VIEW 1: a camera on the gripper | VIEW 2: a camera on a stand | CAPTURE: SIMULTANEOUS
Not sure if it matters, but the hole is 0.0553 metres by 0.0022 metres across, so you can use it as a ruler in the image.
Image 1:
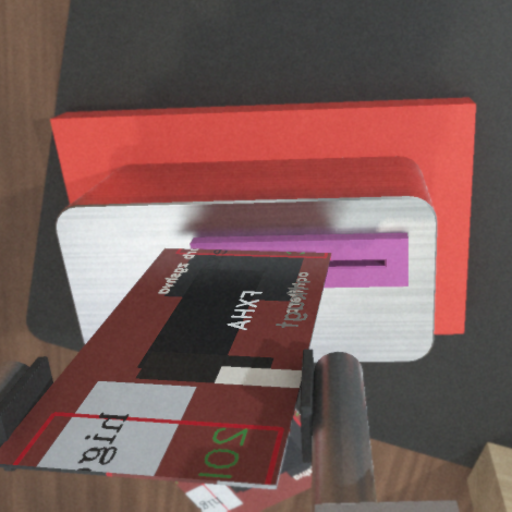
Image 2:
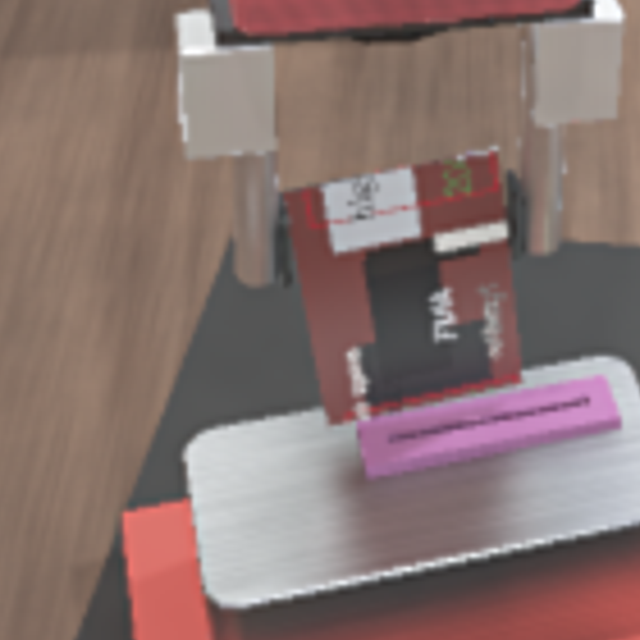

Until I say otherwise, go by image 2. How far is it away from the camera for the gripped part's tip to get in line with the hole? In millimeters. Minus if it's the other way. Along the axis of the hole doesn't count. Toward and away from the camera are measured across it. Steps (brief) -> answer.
Image 2: tip at [426, 404], hole at [489, 419]
Image 1: tip at [246, 251], hole at [299, 265]
Let g be the gap along the axis, d the offset away from image 2's camera, and s the offset to the right in image 2
s ≈ -16.9 mm
In image 2 it looks 4.8 mm out along the axis: 0.7 g + 0.71 d + 0.01 s = 4.8
In image 1 it looks -0.8 mm out along the axis: 0.46 g - 0.88 d - 0.07 s = -0.8
Solving: g = 3.1 mm, d = 3.9 mm
So: -3.9

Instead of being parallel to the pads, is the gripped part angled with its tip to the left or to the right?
Right

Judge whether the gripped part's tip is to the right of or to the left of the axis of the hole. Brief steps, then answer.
Tip at [426, 404], hole at [489, 419]
Gap along the axis ≈ 3.2 mm
Pushed straight in, it lands at [426, 412]
Its miss has a component of 62.2 px to the left
Scale that way ≈ 3.67 px/mm
Offset = 62.2 / 3.67 = 16.9 mm
So: Left

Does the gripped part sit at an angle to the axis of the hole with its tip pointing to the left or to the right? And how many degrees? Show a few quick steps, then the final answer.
Tip at [426, 404]
50 mm back along its center line: [406, 273]
If it were straight, that would be at [418, 266]
The difference has a component of 11.8 px to the left
At about 3.89 px/mm, that's 11.8 / 3.89 = 3.0 mm
Its rear end leans asin(3.0 / 50) = 3° that way, so its tip points to the right
So: 3 deg right

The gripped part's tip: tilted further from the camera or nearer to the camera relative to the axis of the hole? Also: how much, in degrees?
3 deg further

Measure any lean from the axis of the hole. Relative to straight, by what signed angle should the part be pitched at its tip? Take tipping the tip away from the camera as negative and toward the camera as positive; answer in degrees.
+3°

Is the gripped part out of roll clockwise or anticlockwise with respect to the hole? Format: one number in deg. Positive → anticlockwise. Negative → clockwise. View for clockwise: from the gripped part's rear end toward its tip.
-1
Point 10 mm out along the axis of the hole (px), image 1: [296, 279]
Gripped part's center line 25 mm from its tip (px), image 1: [224, 293]
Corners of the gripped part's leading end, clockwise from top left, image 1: [169, 247], [327, 252], [327, 255], [169, 250]
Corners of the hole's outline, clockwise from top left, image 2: [388, 435], [585, 397], [587, 403], [390, 441]
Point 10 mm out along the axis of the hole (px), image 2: [488, 392]
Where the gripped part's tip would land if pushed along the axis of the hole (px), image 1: [248, 247]

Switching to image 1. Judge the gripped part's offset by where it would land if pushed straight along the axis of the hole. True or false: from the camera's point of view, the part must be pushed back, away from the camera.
True

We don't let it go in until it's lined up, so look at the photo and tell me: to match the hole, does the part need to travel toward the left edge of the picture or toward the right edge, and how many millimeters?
Toward the right edge, 17.4 mm

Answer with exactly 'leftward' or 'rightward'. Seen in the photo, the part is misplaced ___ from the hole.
leftward
